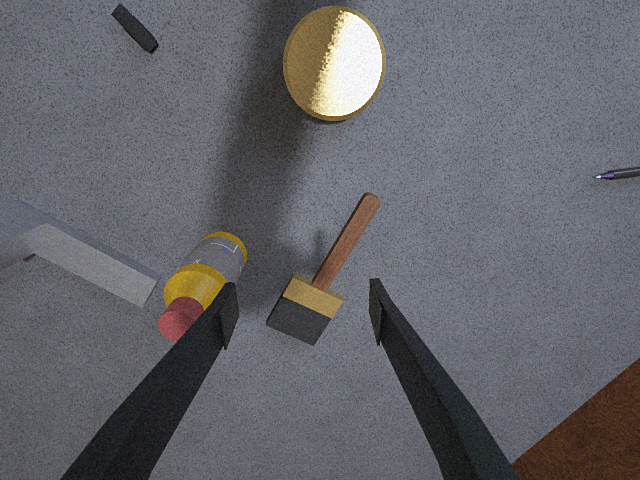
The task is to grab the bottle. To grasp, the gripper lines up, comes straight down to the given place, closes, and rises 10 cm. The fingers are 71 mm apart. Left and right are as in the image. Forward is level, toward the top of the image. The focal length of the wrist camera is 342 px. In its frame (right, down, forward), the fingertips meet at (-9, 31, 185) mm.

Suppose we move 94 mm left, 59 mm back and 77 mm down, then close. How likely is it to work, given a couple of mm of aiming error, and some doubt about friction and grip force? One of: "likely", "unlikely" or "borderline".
likely
